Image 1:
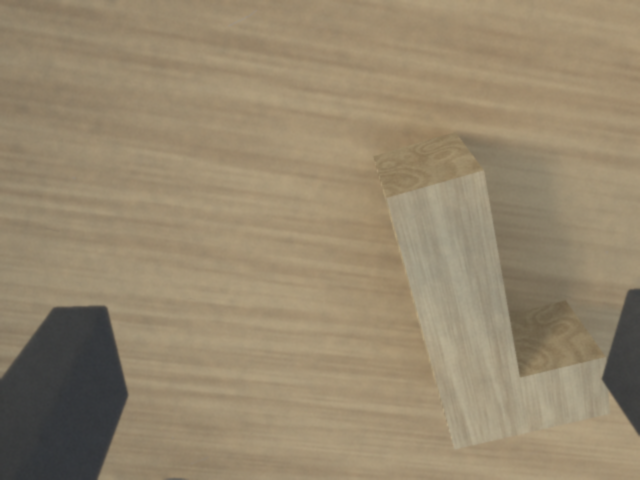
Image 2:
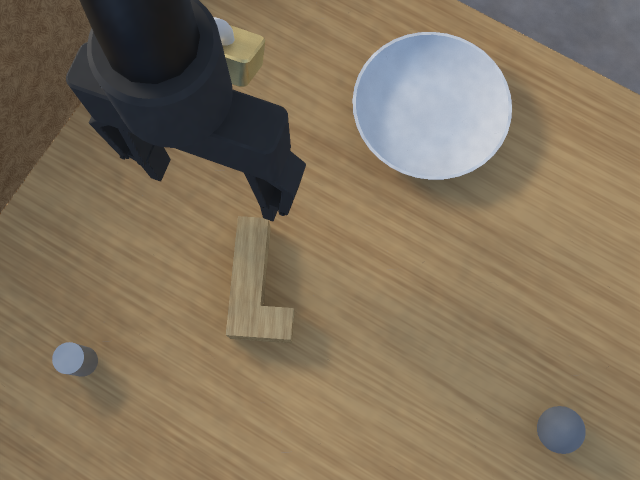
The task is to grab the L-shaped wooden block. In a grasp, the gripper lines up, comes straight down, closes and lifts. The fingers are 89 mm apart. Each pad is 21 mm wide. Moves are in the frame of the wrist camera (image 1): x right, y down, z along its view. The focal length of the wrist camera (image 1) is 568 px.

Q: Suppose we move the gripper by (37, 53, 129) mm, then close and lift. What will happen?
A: A finger catches its edge, and pushes it aside.

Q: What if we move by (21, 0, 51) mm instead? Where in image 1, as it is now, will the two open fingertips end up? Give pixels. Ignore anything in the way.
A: (264, 315) and (593, 305)
